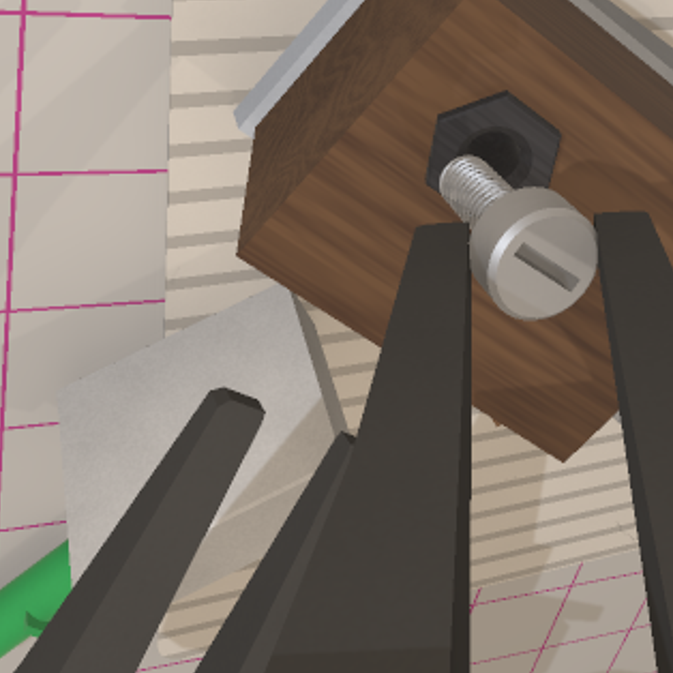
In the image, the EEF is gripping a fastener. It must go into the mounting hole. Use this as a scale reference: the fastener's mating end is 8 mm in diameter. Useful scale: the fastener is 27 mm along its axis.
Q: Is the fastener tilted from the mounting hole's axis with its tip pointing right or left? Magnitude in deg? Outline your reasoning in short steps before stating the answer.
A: Tip at (463, 179)
20 mm back along its center line: (522, 241)
If it were straight, that would be at (479, 256)
The difference has a component of 45.1 px right
At about 7.91 px/mm, that's 45.1 / 7.91 = 5.7 mm
Its rear end leans asin(5.7 / 20) = 17° that way, so its tip points left
Answer: 17 deg left
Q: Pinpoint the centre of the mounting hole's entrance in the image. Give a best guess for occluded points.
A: (493, 161)
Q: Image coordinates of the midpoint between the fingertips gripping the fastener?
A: (531, 230)
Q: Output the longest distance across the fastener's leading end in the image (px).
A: 54
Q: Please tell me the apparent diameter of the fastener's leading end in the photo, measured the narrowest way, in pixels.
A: 45
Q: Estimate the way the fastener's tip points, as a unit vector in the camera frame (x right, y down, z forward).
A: [-0.38, -0.30, 0.88]
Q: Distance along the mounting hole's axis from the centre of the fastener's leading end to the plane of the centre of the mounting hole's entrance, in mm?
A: 4.1 mm
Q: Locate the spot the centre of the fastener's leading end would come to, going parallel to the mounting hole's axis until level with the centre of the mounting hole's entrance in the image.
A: (461, 166)
